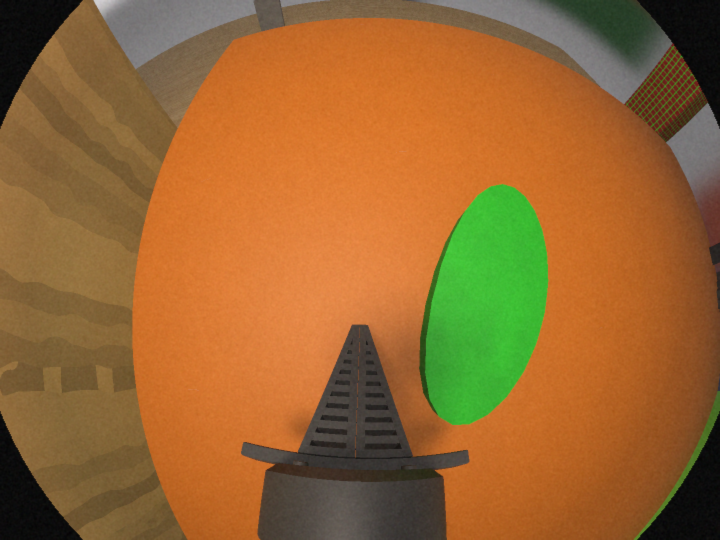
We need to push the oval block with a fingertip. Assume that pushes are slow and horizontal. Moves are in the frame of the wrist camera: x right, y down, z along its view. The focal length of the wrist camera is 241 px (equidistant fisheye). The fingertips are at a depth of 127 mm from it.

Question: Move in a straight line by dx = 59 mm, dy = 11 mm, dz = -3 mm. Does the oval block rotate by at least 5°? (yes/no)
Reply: yes

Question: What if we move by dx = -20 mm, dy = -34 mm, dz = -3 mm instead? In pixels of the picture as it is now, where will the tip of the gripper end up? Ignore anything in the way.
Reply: (322, 265)

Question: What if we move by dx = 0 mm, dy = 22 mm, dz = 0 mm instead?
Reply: (359, 365)

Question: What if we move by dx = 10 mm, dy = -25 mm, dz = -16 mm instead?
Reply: (382, 285)

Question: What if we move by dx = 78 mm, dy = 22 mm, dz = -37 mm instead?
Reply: (521, 380)

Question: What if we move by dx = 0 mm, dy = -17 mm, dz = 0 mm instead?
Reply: (359, 298)
